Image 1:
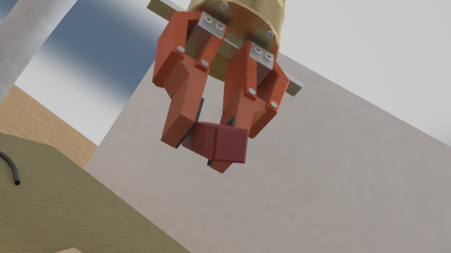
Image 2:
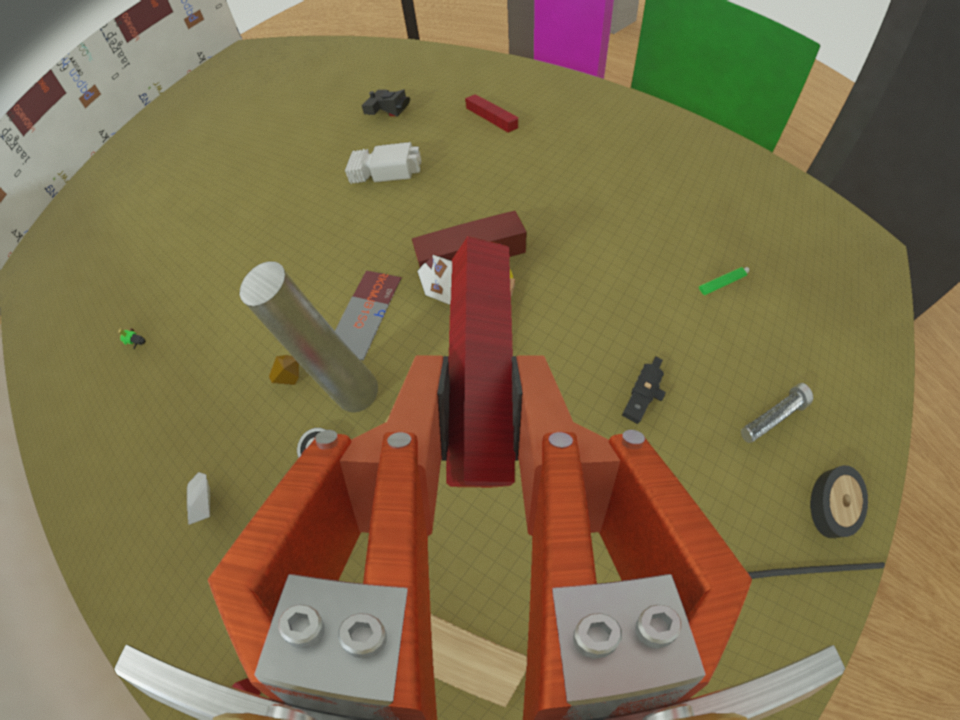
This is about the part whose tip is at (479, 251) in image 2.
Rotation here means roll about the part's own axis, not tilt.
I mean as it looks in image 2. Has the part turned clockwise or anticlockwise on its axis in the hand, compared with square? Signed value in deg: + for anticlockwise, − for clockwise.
-23

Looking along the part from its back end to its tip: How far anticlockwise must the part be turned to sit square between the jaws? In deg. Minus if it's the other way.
23

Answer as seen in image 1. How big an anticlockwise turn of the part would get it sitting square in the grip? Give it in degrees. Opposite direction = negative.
-23

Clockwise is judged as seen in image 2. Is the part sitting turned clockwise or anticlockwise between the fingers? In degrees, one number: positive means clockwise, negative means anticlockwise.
23
